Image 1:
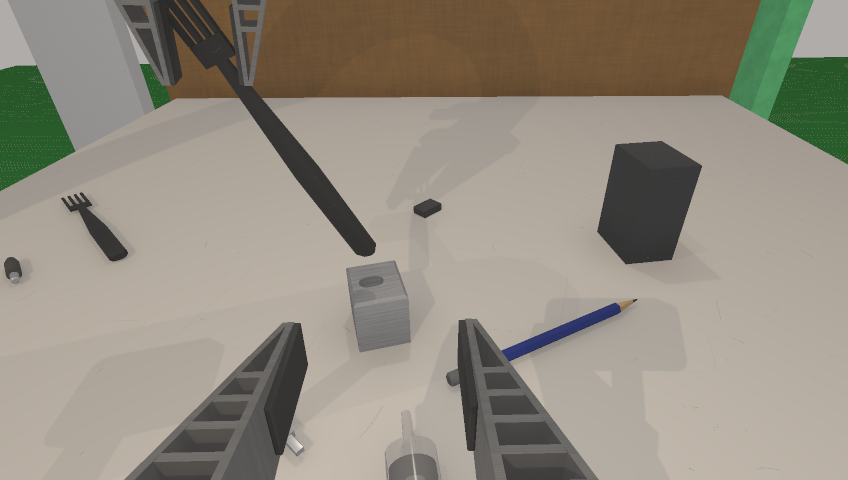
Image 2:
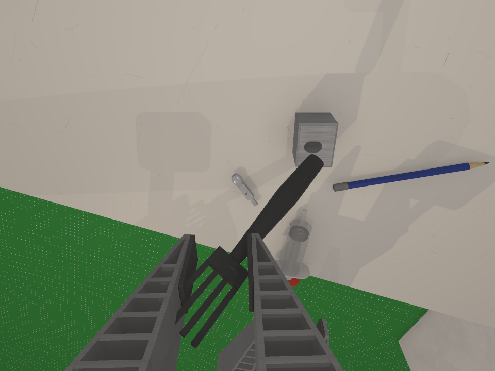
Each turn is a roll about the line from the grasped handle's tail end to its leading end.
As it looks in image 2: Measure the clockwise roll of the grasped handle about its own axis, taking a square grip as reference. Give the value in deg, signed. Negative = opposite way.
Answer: 30
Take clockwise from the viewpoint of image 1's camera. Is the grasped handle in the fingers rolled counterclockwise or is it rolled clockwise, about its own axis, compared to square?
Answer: Clockwise
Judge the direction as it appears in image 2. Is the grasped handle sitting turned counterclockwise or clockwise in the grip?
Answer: Clockwise
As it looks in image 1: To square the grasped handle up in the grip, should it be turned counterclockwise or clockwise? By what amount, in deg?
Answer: Counterclockwise, 30°
